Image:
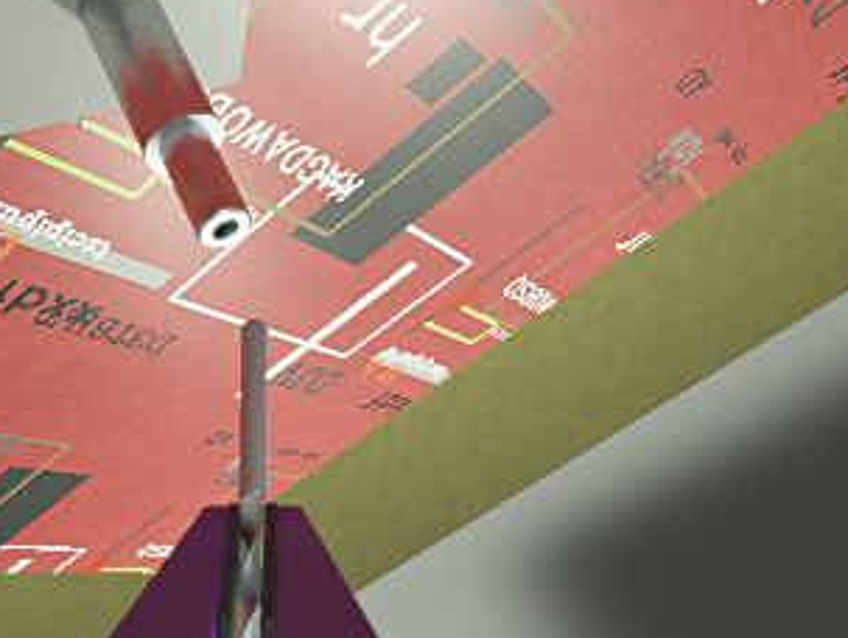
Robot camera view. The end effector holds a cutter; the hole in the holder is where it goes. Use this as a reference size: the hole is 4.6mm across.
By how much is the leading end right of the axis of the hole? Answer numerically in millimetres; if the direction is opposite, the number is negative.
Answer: -2.1
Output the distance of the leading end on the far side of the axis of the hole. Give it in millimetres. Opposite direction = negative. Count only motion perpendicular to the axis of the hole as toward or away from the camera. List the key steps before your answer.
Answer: Leading end at x=254, y=324, hole at x=225, y=229
Gap along the axis ≈ 11.9 mm
Pushed straight in, it lands at x=223, y=258
Its miss has a component of 24.4 px away from the camera
Scale that way ≈ 3.8 px/mm
Offset = 24.4 / 3.8 = 6.4 mm
=> 6.4
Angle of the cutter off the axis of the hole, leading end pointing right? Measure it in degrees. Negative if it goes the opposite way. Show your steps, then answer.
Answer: Leading end at x=254, y=324
30 mm back along its center line: x=252, y=524
If it were straight, that would be at x=341, y=506
The difference has a component of 87.6 px left
At about 7.51 px/mm, that's 87.6 / 7.51 = 11.7 mm
Its tail end leans asin(11.7 / 30) = 23° that way, so its leading end points right
=> 23
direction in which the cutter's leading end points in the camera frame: [0.00, -0.94, 0.35]
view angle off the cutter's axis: 61°
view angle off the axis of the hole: 57°
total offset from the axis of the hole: 6.7 mm
